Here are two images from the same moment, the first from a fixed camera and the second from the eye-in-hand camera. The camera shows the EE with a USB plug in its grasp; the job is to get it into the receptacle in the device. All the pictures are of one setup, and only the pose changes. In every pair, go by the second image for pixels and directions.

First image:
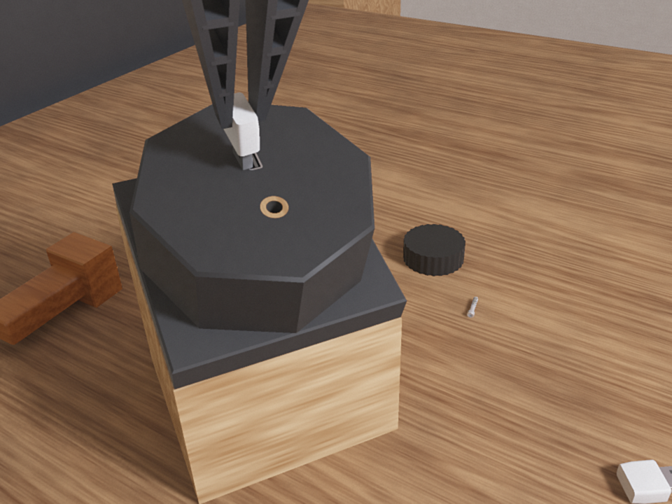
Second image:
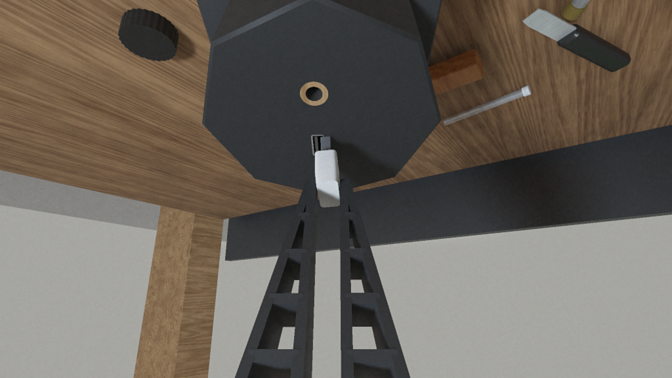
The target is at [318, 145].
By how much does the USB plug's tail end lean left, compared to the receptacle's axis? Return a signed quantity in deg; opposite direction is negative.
-3

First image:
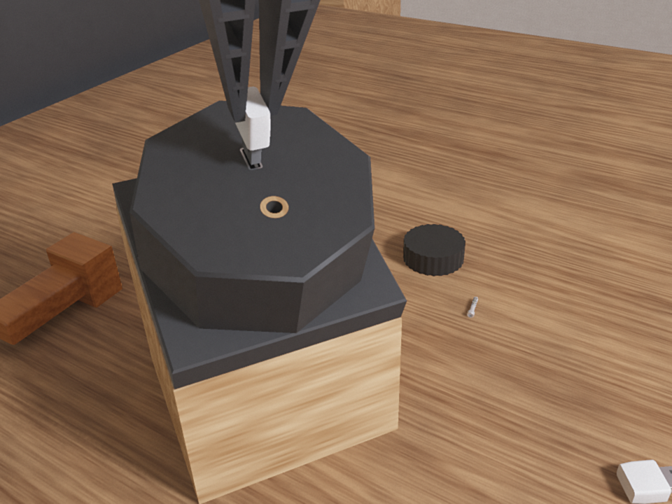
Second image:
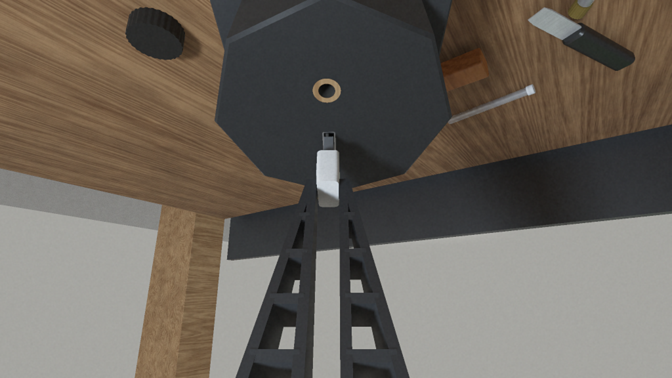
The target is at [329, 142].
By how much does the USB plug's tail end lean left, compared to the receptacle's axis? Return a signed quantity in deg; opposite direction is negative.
0

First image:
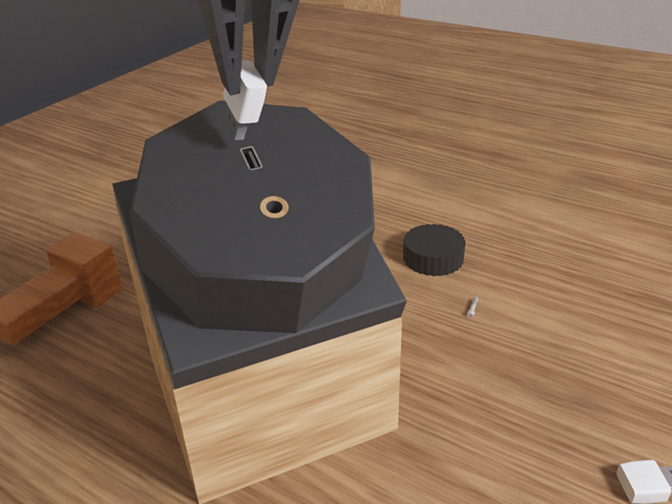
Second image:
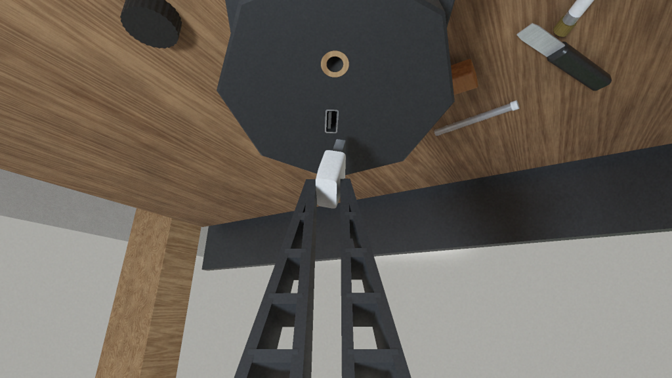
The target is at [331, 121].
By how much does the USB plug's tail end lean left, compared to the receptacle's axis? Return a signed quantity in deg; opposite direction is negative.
13
